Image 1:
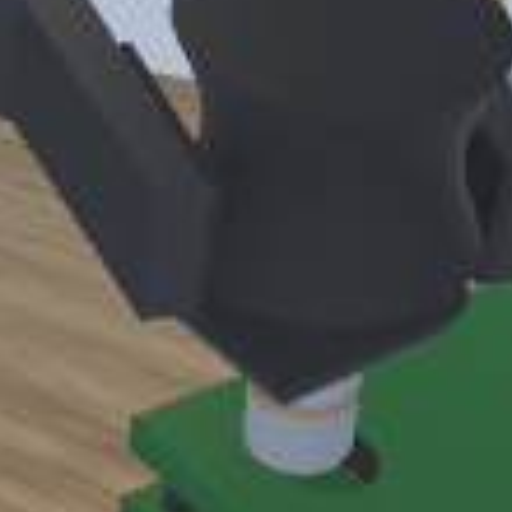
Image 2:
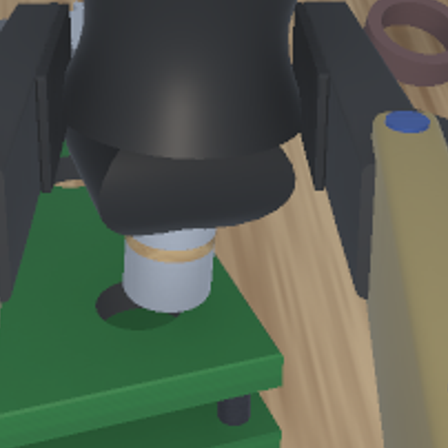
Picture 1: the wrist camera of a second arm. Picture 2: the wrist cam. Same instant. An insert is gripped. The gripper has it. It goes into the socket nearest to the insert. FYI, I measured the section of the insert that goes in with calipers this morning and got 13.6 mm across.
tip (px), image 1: (297, 440)
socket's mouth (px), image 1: (325, 458)
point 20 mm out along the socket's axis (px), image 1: (353, 327)
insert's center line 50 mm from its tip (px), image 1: (339, 80)
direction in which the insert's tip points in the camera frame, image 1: [-0.10, 0.67, 0.73]
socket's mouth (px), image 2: (140, 303)
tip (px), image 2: (166, 288)
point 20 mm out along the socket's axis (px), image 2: (137, 188)
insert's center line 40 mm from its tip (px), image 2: (184, 45)
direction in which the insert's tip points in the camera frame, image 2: [-0.07, 0.95, 0.32]
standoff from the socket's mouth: 3.1 mm
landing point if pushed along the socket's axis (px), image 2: (166, 305)
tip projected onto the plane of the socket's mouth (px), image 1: (293, 459)
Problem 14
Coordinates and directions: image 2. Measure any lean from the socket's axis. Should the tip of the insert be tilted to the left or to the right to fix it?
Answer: The tip should be tilted to the right.
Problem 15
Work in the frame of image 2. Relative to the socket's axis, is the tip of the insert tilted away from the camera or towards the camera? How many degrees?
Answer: 0°
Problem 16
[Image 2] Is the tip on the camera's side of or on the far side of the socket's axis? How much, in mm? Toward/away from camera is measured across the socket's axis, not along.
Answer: camera's side, 0.7 mm
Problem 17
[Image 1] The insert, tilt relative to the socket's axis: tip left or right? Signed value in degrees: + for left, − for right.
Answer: -4
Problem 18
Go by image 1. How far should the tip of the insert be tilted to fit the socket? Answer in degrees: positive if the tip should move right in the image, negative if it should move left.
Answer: -4°
